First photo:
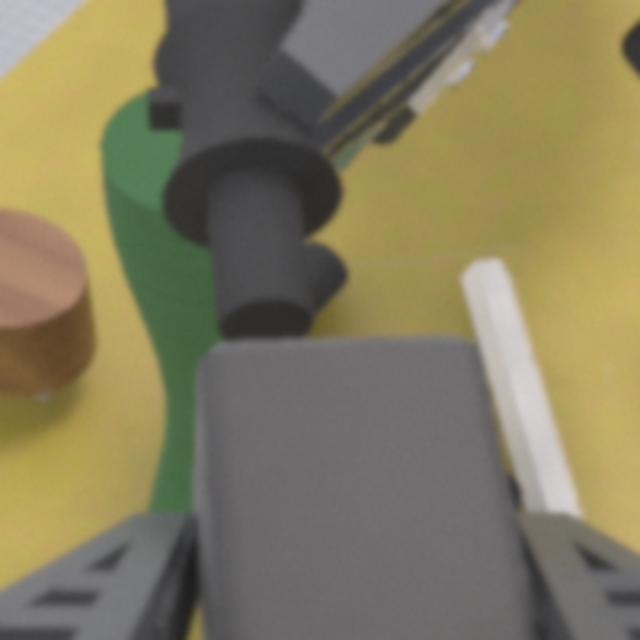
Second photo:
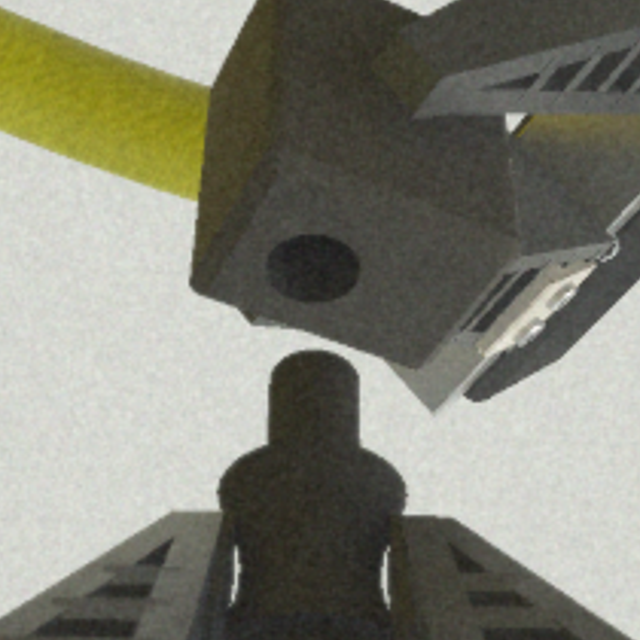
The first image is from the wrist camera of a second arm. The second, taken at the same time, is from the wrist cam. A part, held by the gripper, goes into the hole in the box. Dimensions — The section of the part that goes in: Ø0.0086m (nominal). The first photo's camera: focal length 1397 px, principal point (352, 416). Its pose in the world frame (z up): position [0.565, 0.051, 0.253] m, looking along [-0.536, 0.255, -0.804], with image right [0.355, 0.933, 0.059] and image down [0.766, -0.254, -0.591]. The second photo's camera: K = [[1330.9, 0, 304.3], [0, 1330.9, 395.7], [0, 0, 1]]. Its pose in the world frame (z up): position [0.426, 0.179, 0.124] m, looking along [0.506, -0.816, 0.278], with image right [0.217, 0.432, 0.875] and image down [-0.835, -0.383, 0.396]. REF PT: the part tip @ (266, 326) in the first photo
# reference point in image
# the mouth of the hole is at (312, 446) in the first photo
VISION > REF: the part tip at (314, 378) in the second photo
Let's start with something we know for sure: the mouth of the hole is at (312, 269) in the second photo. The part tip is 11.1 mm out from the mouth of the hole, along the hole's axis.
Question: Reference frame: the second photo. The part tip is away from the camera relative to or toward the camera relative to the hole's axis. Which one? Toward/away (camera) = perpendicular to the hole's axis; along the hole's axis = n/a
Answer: away
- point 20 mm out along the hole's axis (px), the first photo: (290, 256)
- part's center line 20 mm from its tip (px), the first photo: (247, 149)
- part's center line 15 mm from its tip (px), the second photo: (311, 506)
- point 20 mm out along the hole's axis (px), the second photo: (309, 426)
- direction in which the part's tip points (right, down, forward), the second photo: [0.02, -0.76, 0.65]
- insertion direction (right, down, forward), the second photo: [0.02, -0.76, 0.65]
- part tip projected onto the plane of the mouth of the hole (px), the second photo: (316, 295)
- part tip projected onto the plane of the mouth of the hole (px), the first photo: (278, 437)
